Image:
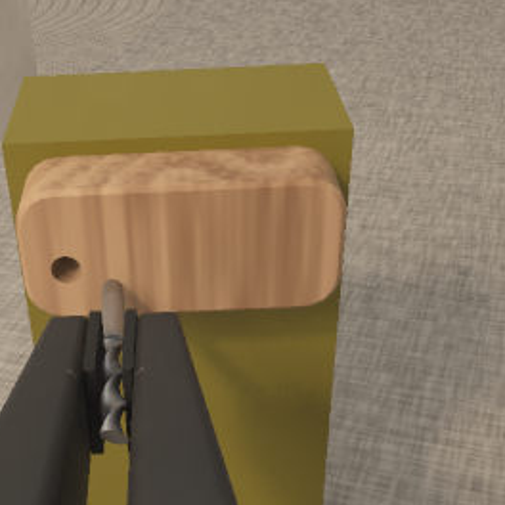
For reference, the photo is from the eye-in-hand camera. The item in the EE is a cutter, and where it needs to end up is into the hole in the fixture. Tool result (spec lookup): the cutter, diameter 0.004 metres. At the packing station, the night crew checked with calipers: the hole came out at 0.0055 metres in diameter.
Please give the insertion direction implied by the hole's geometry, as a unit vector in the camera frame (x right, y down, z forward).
[-0.01, -0.61, 0.80]
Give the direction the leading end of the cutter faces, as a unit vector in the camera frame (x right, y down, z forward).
[-0.06, -0.45, 0.89]
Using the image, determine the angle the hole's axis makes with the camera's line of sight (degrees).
31
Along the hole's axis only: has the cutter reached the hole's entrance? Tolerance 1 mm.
Yes
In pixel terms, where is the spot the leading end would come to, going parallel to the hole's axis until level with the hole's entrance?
(112, 287)
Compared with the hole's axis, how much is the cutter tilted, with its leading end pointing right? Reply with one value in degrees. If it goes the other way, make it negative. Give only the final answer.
-1
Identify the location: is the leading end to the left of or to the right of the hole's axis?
Right
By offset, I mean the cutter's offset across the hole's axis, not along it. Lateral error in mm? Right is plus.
9 mm
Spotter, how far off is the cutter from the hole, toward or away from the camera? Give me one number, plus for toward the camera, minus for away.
-3 mm
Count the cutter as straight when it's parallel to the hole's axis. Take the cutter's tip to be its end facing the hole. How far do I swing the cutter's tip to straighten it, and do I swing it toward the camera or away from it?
11°, toward the camera
